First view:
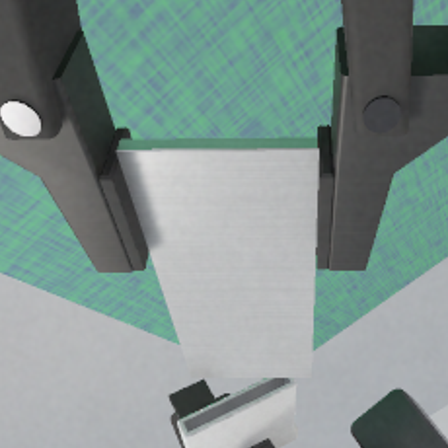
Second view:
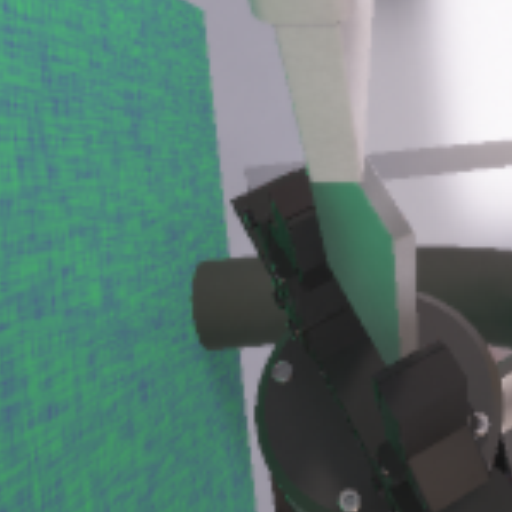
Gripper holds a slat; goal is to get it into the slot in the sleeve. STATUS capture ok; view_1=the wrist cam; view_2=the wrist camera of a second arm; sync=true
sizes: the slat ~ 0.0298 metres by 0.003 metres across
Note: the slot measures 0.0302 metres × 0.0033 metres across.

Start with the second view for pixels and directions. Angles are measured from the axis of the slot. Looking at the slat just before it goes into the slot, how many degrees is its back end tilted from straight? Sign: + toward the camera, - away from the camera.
-2°
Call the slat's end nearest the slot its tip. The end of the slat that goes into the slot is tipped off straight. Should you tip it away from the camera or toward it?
away
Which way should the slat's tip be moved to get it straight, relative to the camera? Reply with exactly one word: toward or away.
away
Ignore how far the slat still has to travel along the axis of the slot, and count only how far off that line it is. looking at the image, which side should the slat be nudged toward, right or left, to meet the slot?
right
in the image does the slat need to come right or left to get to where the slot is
right
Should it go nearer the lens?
No
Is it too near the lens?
Yes
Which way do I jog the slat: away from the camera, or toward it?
away
